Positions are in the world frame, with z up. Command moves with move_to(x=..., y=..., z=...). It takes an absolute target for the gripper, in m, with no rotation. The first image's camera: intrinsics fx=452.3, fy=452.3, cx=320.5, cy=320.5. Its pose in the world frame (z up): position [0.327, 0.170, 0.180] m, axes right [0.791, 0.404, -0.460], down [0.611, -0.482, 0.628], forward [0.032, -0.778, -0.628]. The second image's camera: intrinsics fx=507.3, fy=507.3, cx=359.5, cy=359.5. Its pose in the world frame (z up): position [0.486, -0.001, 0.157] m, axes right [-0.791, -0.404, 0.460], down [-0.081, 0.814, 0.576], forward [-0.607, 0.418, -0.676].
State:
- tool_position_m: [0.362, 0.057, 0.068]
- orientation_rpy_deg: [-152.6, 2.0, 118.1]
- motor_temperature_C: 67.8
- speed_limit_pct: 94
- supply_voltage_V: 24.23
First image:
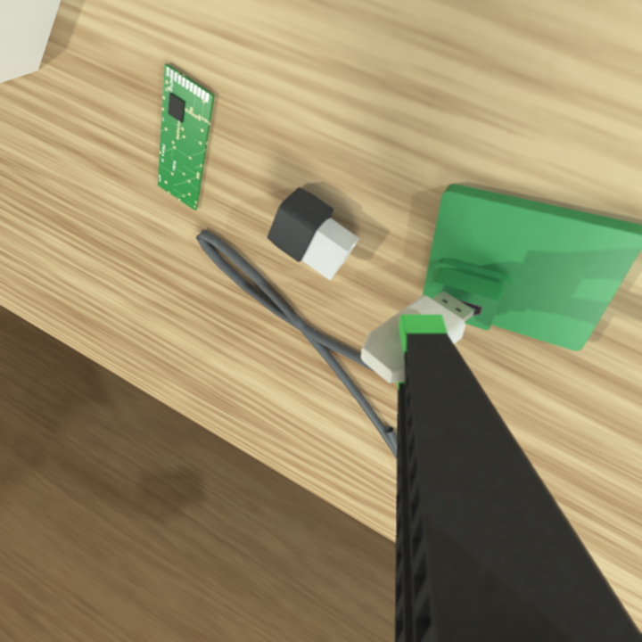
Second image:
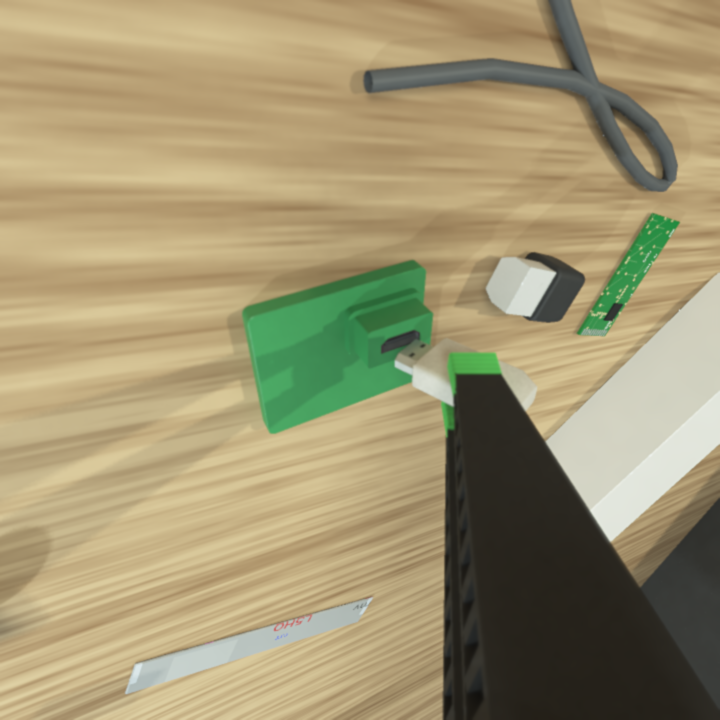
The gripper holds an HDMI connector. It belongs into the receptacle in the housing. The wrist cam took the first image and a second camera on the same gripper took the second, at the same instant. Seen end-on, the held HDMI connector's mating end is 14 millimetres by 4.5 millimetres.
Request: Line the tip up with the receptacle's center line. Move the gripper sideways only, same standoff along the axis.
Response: move_to(x=0.364, y=0.055, z=0.068)
